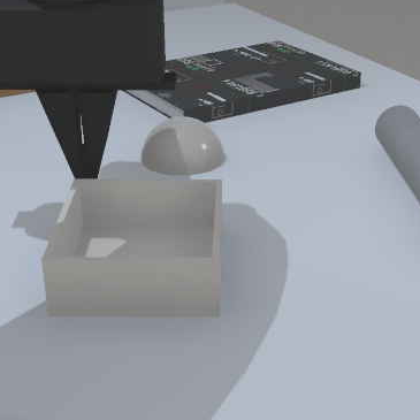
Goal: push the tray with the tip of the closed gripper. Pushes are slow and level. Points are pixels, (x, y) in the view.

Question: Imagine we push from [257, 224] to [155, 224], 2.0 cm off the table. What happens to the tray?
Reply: It slides, and turns counterclockwise by about 25° (seen from above).
